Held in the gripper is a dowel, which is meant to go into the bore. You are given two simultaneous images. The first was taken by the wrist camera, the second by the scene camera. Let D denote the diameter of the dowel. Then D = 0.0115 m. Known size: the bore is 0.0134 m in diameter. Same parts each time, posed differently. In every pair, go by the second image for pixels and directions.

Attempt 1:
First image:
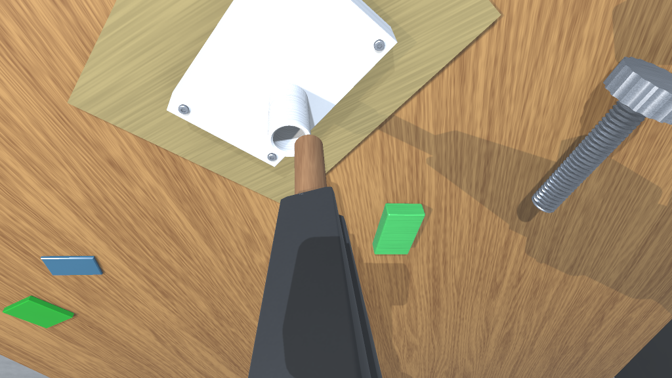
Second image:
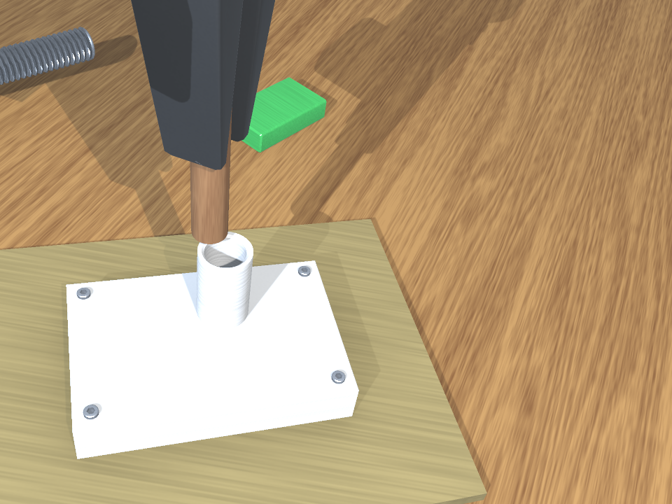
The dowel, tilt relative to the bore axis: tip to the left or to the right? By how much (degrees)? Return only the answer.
Right, 0.9°
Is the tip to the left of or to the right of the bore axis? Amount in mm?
Left, 5.2 mm
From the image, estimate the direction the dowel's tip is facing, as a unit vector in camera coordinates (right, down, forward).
[-0.12, 0.67, 0.73]

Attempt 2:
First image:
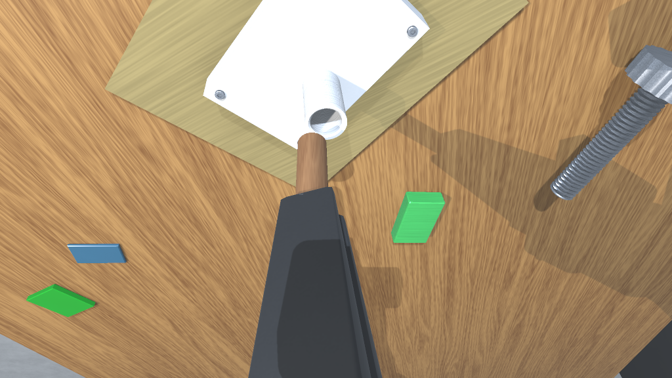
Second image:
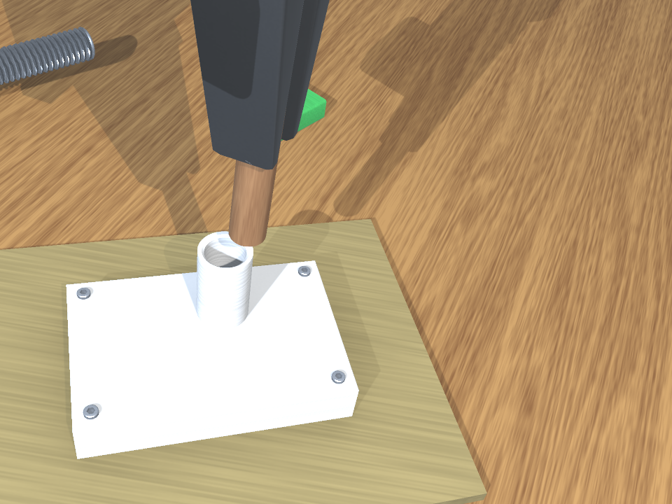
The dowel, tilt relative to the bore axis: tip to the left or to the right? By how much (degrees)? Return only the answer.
Left, 2.0°
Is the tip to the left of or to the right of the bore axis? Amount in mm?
Right, 6.3 mm
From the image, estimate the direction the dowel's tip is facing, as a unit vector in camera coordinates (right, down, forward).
[-0.17, 0.67, 0.72]

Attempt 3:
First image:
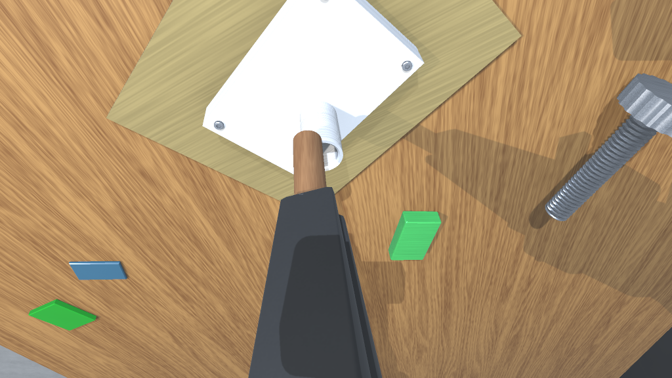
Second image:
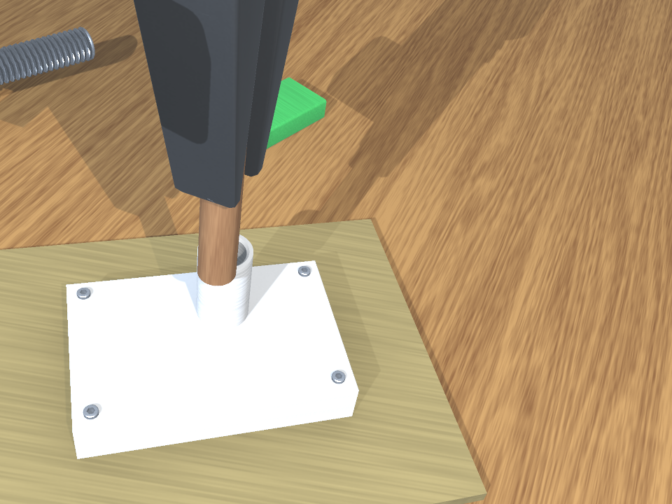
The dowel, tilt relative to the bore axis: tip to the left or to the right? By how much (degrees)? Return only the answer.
Left, 0.7°
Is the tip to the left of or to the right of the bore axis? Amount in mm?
Left, 2.4 mm
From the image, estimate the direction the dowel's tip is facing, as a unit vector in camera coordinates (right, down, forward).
[-0.15, 0.71, 0.69]

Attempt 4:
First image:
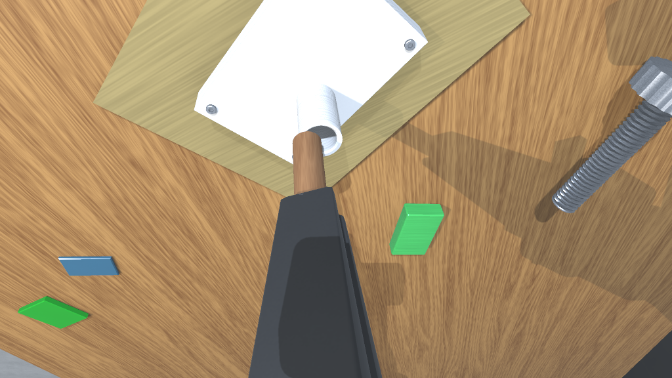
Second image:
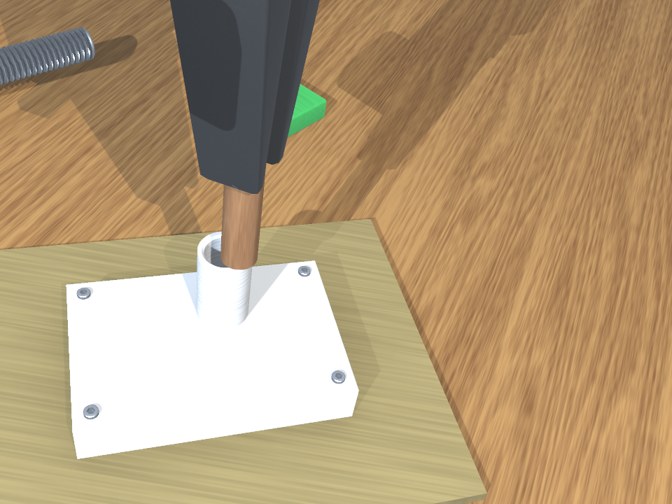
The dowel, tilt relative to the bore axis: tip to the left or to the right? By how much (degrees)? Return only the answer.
0.0°
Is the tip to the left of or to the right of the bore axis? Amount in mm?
Right, 4.3 mm
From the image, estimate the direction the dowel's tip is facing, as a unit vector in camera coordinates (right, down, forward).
[-0.14, 0.70, 0.70]
